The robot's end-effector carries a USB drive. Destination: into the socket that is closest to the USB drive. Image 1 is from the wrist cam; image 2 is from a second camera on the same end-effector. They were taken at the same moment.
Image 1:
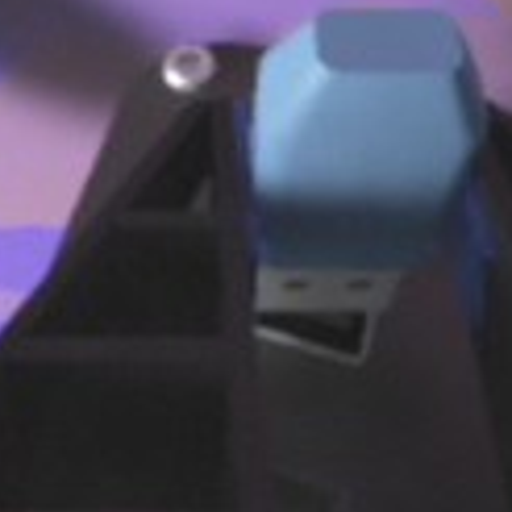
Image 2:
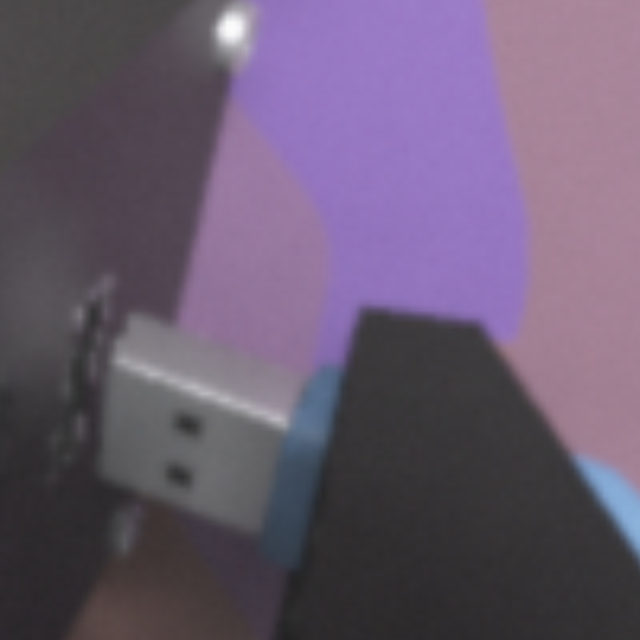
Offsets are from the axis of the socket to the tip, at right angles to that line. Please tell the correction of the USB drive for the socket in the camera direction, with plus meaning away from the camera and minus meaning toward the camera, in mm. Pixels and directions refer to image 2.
-2 mm

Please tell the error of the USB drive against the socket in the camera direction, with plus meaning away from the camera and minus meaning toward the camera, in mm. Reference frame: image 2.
+2 mm
